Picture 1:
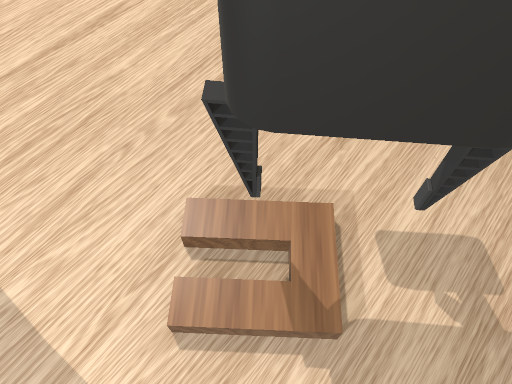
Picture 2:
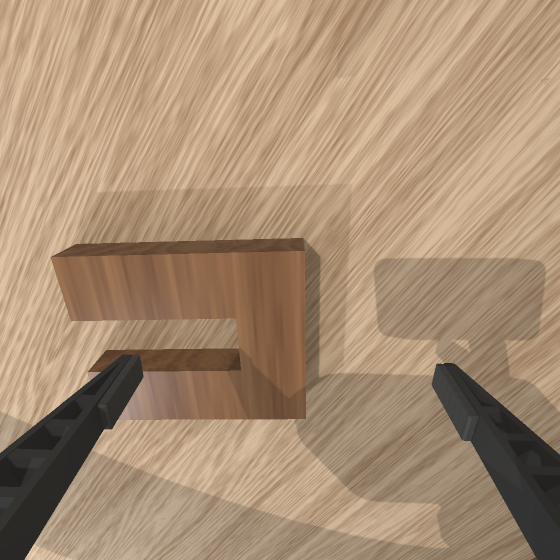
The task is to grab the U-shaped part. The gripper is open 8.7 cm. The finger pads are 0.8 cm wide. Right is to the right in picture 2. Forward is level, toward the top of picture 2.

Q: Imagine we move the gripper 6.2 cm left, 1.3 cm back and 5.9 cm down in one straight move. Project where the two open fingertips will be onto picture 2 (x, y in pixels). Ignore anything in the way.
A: [69, 308] and [249, 312]

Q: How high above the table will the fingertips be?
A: 0.3 cm

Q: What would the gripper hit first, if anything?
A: The U-shaped part
